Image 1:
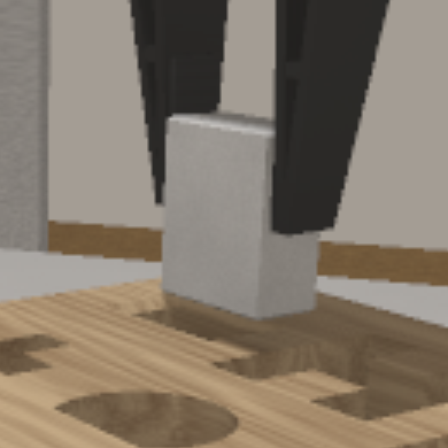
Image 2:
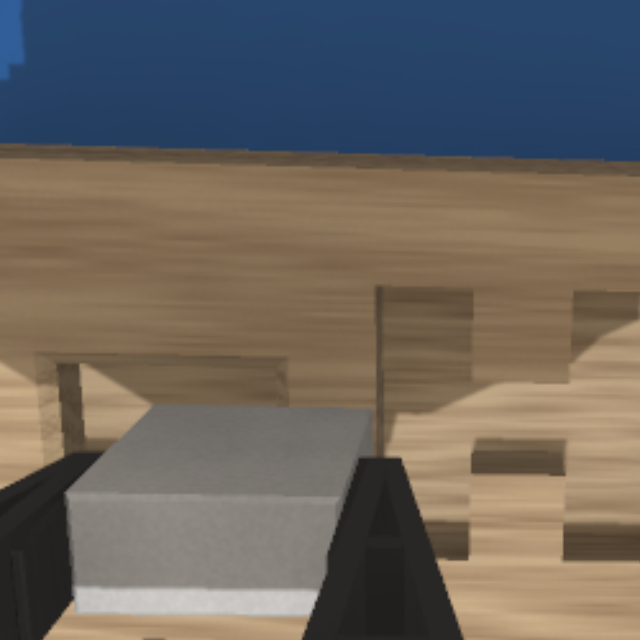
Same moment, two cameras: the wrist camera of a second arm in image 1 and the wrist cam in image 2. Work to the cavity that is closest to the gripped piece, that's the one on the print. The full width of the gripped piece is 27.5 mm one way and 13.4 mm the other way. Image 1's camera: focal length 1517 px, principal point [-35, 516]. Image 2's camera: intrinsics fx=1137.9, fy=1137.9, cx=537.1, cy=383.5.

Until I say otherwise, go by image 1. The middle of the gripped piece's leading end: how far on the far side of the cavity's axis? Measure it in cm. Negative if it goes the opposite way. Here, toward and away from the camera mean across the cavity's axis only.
-1.25
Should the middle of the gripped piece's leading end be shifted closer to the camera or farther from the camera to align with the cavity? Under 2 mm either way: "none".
farther
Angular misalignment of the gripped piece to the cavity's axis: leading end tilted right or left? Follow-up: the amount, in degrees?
0.0°
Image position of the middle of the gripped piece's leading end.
[235, 301]
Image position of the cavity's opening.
[193, 316]
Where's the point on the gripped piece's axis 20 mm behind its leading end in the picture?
[241, 192]
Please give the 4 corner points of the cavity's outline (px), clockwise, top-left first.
[119, 306], [178, 296], [272, 326], [211, 337]
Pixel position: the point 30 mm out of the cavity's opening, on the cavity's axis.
[200, 158]
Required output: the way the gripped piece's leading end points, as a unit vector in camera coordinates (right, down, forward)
[0.01, 0.93, 0.37]
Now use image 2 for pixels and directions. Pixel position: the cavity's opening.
[165, 423]
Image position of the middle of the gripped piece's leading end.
[266, 454]
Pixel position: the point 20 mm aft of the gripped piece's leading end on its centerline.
[232, 512]
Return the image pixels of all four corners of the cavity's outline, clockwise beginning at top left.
[50, 367], [272, 371], [276, 476], [59, 473]
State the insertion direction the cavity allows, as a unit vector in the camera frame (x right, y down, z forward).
[-0.04, -0.27, 0.96]
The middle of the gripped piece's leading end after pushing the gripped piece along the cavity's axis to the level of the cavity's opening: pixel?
[275, 439]
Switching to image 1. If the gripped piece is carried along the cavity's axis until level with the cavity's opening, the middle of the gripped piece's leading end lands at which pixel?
[233, 333]
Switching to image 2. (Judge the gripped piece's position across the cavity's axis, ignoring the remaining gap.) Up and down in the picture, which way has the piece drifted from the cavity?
Down
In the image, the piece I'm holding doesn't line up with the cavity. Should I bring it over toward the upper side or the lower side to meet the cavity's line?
upper
